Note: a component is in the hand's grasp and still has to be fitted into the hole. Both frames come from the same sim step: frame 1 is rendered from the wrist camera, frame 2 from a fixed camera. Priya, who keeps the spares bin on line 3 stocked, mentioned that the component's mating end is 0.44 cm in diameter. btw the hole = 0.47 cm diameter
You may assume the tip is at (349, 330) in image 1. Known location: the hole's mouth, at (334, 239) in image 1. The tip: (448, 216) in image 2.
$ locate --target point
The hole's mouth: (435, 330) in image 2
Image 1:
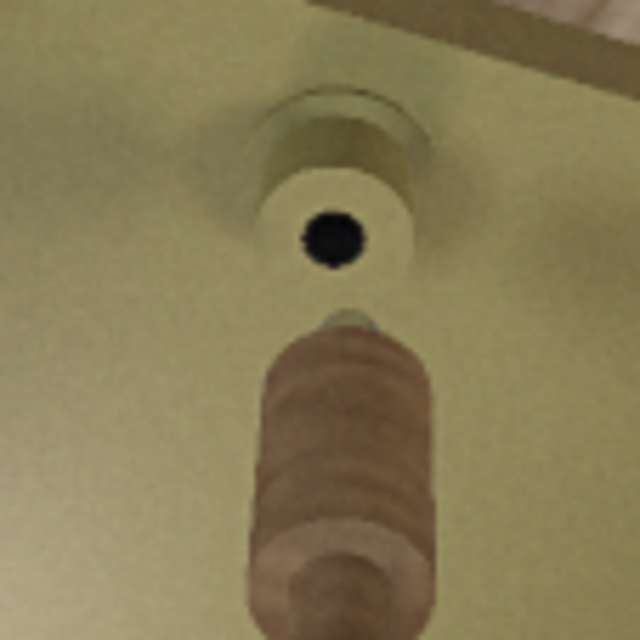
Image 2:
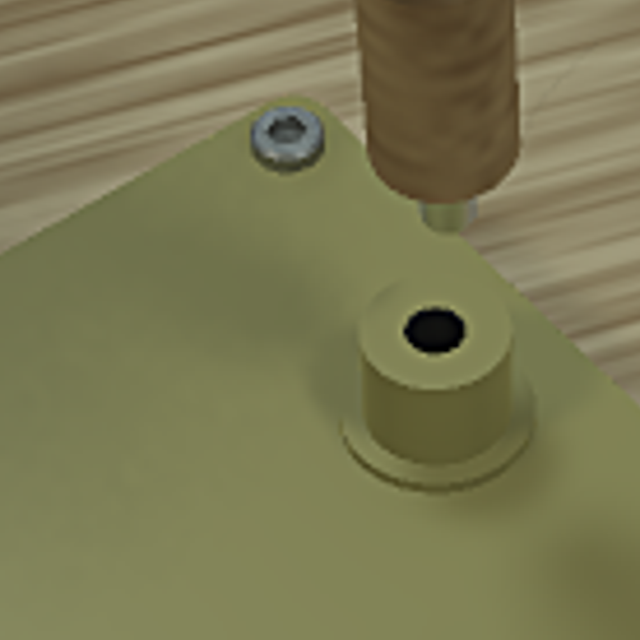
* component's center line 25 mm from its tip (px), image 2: (434, 5)

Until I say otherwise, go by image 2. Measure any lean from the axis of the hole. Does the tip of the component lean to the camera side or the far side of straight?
It leans to the far side, by 3°.

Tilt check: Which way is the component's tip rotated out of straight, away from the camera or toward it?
The tip is rotated 3° away from the camera.
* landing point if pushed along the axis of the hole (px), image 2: (451, 338)
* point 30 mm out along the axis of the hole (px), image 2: (428, 76)
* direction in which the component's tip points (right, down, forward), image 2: [0.07, 0.56, 0.83]
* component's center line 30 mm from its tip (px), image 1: (341, 580)

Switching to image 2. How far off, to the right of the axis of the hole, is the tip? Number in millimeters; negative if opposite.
+1.3
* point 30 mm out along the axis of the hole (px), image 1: (320, 435)
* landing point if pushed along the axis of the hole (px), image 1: (354, 239)

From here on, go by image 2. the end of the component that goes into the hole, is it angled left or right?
right

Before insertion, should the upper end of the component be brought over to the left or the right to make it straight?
right
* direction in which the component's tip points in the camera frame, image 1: [0.00, -0.57, 0.82]
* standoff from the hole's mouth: 15.0 mm

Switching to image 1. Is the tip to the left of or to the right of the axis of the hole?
right
